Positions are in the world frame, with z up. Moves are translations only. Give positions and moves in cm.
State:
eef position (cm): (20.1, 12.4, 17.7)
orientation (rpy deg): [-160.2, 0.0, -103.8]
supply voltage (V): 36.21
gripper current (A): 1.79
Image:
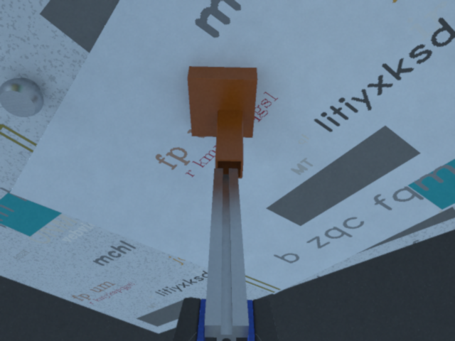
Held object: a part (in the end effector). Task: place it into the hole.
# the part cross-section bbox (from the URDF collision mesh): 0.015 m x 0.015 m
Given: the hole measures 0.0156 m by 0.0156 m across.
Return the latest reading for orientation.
[-160.2, 0.0, -103.8]

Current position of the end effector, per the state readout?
(20.1, 12.4, 17.7)
